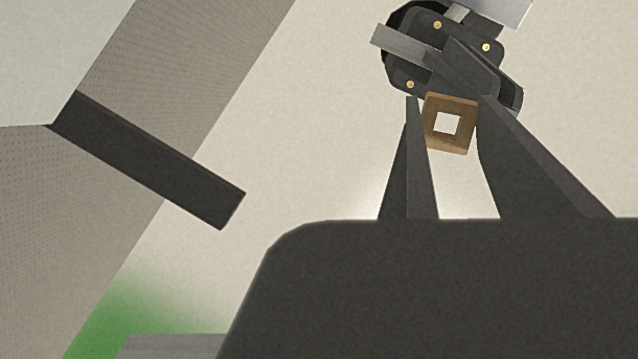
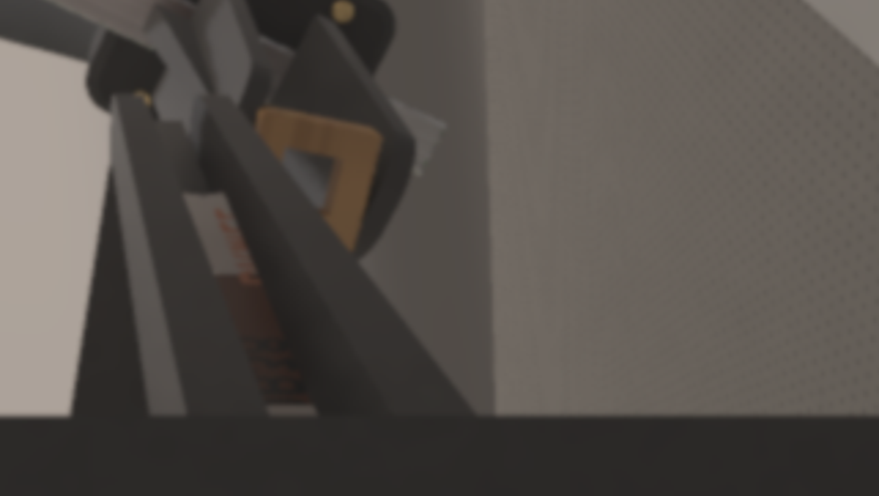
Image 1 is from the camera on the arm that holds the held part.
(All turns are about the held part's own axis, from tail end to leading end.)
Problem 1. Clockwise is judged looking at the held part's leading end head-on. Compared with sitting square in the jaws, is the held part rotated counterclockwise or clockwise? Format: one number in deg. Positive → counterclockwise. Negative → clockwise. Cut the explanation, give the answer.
13
